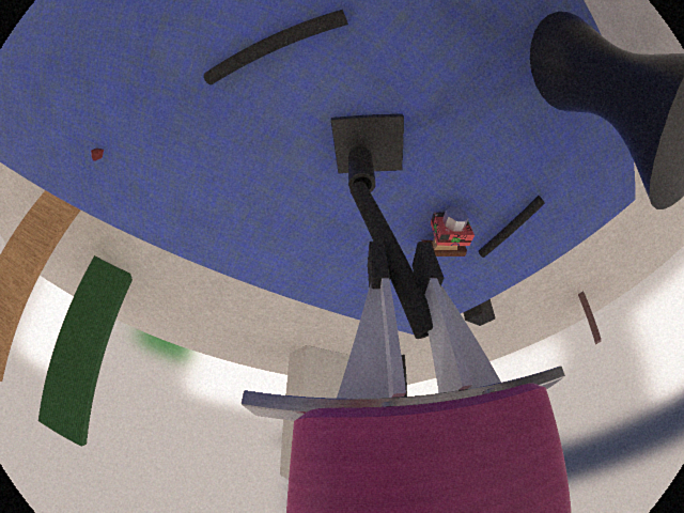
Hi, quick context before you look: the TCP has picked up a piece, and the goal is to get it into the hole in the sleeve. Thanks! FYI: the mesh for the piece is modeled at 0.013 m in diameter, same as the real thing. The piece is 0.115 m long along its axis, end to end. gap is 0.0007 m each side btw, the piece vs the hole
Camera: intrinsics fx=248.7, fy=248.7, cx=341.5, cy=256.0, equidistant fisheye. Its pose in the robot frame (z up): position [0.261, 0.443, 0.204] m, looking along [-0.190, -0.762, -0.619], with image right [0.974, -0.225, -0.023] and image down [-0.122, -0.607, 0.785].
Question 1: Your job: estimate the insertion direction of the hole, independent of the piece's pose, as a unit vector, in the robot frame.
[0.00, 0.00, -1.00]
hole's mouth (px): (362, 184)
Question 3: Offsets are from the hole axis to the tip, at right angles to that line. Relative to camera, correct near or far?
Near
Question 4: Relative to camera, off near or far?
Far
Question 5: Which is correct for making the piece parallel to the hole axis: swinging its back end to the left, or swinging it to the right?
left
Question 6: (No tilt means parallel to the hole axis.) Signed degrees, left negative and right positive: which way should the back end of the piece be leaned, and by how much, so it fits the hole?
-15.7°
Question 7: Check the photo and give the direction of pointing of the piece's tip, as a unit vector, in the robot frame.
[-0.27, 0.05, -0.96]
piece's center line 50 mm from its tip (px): (382, 235)
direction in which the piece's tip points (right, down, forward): [-0.25, -0.75, 0.61]
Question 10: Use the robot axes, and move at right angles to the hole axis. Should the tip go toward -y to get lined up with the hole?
no
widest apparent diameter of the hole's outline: 19 px
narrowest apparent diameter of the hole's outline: 15 px
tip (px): (358, 188)
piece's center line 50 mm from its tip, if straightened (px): (360, 238)
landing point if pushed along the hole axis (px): (358, 187)
